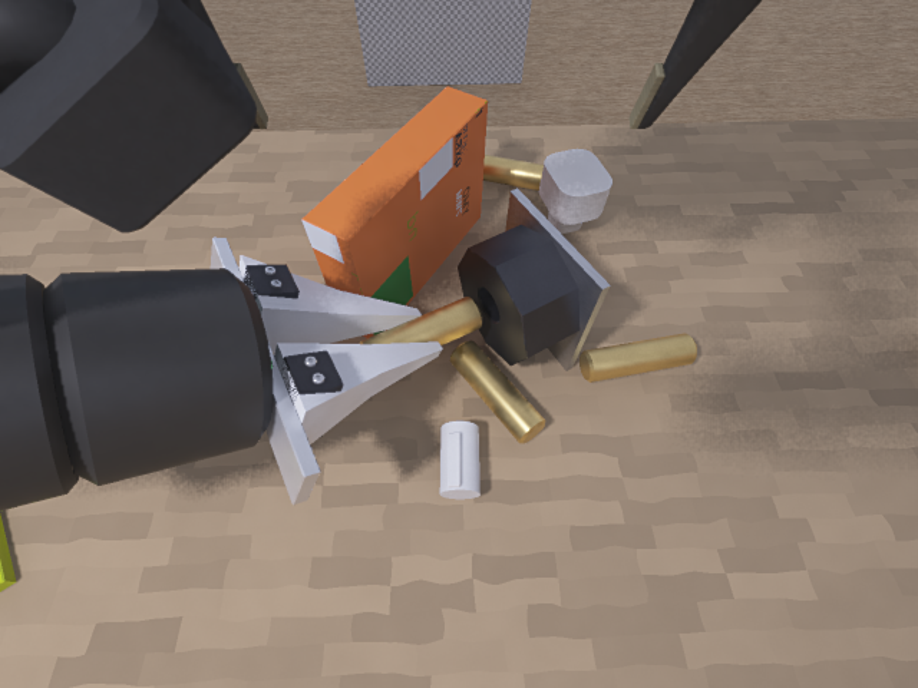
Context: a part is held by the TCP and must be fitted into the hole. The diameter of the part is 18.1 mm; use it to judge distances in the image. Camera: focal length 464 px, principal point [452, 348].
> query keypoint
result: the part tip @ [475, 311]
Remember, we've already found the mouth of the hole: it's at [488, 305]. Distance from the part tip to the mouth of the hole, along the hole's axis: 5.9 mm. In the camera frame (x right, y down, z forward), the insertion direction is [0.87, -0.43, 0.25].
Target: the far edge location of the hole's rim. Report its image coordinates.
[482, 308]
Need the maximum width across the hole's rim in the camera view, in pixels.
38
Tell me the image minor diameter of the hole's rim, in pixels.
14
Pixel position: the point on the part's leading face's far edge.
[471, 313]
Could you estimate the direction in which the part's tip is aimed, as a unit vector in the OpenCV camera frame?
[0.88, -0.40, 0.27]
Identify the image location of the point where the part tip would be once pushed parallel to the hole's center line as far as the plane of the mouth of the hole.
[485, 306]
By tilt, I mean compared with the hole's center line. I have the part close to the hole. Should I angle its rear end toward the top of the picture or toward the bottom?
Bottom
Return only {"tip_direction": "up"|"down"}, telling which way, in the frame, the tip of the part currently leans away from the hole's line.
{"tip_direction": "down"}
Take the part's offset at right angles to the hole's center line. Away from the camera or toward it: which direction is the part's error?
Away from the camera.
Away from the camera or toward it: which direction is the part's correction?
Toward the camera.
